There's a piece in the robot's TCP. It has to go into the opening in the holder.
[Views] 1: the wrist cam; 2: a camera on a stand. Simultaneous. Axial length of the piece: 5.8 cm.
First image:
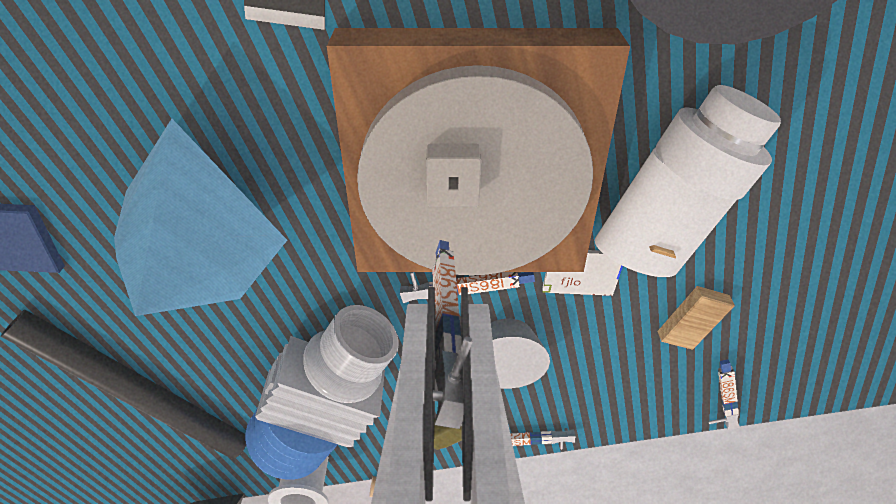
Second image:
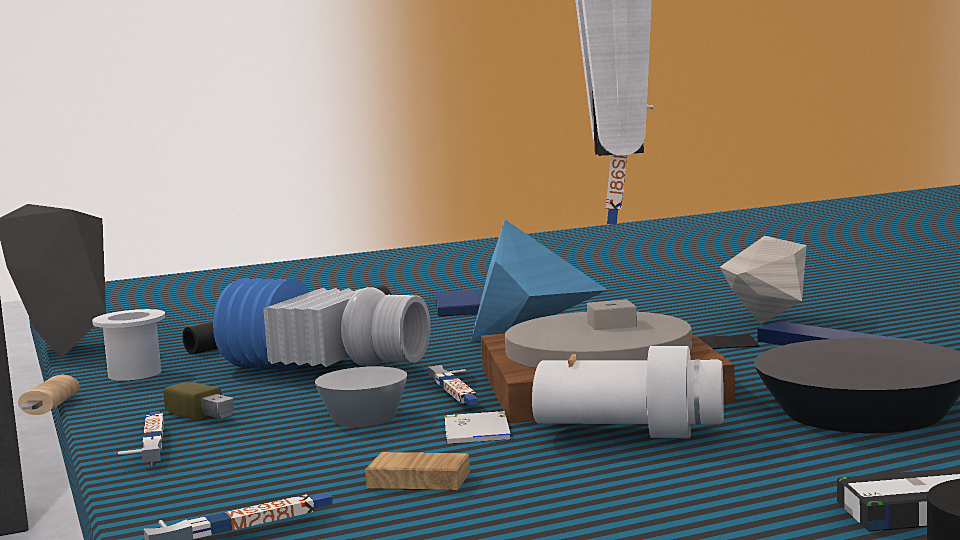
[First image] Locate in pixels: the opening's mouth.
[453, 183]

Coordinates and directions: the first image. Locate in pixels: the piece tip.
[442, 246]

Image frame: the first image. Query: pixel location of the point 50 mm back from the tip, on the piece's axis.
[450, 381]

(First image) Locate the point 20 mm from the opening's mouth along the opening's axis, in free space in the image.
[454, 221]

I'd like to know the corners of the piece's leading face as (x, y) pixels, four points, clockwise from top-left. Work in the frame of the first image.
[439, 239], [448, 241], [444, 254], [435, 252]

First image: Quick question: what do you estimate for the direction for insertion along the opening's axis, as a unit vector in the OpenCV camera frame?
[0.00, -0.64, 0.77]

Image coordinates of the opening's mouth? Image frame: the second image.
[611, 304]

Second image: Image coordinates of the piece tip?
[611, 223]

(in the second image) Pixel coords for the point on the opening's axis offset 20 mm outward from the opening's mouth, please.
[609, 258]

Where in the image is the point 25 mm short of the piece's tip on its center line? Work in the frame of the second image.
[617, 166]

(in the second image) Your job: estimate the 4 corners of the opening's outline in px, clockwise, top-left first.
[605, 304], [615, 303], [617, 304], [606, 305]

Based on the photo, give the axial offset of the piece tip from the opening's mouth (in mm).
34.6 mm

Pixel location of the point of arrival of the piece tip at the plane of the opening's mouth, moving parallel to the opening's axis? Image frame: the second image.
[615, 302]

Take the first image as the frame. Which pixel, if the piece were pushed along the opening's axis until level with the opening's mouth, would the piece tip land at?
[443, 177]

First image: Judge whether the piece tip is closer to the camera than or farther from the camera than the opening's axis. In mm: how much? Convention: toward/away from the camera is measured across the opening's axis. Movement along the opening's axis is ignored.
closer, 2.5 mm

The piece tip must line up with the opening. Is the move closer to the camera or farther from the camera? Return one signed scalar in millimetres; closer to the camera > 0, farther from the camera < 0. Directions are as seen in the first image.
-2.5

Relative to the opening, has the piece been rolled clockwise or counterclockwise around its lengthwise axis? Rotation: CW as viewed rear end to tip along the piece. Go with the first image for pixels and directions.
clockwise

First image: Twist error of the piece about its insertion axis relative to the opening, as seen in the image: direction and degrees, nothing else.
clockwise 16°

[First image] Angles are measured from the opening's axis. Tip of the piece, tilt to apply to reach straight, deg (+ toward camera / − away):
8°

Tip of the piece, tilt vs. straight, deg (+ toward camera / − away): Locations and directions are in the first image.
-8°

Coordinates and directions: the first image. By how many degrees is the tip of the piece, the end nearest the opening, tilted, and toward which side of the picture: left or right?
2° to the left

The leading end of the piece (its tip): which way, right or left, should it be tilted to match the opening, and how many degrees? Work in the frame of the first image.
Right, 2°

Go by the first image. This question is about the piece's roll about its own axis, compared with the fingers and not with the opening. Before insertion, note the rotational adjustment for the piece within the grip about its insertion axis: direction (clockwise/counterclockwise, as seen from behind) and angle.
Counterclockwise, 16°

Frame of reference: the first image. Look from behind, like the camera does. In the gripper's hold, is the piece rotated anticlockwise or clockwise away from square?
It's rotated clockwise by 16 degrees.

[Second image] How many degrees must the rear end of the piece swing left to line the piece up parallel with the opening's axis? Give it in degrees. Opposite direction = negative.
8

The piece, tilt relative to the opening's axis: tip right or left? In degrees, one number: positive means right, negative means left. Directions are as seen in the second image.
-8

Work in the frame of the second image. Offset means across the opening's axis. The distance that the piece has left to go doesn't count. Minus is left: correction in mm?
-1.7 mm
